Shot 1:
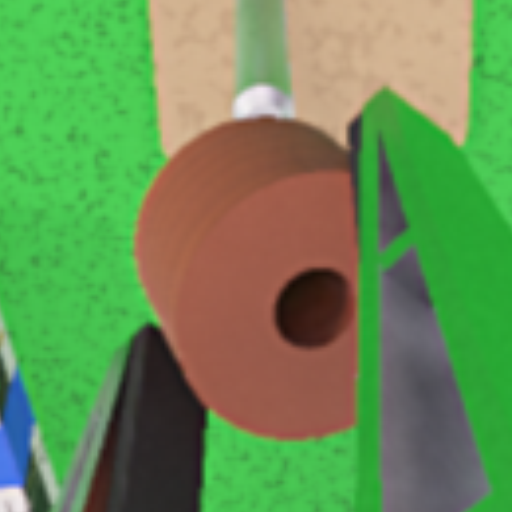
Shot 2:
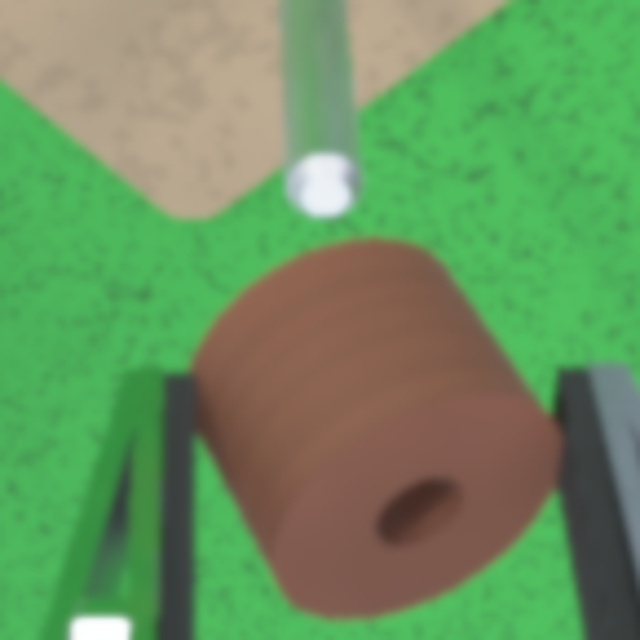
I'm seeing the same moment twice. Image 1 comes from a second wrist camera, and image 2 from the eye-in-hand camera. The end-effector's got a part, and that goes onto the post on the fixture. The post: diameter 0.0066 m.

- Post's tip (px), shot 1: [264, 119]
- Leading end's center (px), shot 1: [255, 233]
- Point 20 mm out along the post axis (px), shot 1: [268, 230]
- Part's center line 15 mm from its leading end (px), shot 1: [305, 296]
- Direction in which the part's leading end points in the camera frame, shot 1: [-0.30, -0.18, 0.94]
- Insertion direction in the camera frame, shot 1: [-0.03, -0.44, 0.90]
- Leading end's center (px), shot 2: [322, 351]
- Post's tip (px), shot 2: [325, 196]
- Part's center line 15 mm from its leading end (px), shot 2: [405, 488]
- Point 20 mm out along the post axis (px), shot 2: [336, 358]
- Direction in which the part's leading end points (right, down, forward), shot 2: [-0.38, -0.67, 0.63]
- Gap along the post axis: 19.9 mm
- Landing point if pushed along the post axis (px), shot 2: [312, 190]
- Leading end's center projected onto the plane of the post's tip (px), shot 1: [253, 122]
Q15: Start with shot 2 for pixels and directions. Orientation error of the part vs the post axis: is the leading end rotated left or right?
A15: Left
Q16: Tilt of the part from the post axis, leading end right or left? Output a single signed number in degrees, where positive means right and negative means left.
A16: -22
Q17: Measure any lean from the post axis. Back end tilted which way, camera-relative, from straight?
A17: Away from the camera.
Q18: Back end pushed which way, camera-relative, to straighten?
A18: Toward the camera.
